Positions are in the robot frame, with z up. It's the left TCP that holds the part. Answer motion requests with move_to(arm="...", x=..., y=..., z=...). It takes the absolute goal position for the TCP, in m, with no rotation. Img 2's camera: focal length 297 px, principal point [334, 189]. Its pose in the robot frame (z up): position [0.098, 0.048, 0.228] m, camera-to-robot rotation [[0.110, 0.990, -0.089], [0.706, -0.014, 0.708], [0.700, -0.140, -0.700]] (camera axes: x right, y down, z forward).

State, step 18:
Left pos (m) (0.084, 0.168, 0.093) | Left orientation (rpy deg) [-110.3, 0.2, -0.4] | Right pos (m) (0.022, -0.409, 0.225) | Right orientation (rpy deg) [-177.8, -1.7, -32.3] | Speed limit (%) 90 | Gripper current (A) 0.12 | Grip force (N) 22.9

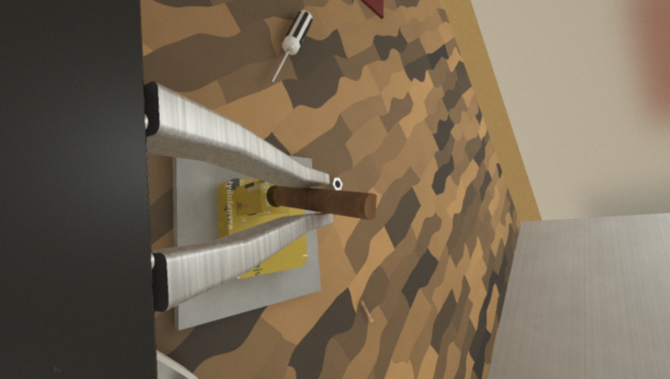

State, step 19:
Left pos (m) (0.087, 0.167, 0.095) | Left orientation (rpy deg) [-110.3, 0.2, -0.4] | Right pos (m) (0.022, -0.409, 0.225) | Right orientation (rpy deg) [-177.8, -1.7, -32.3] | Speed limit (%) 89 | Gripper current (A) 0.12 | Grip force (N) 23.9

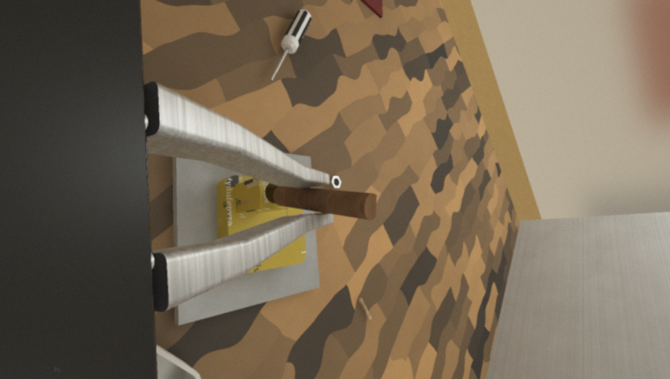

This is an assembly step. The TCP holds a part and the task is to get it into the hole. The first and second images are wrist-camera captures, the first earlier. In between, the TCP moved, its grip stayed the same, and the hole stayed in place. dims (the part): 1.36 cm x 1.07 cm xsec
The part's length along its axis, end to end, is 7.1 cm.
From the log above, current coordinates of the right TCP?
(0.022, -0.409, 0.225)

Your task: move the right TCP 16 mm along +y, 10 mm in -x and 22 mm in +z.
move_to(arm="right", x=0.012, y=-0.393, z=0.247)
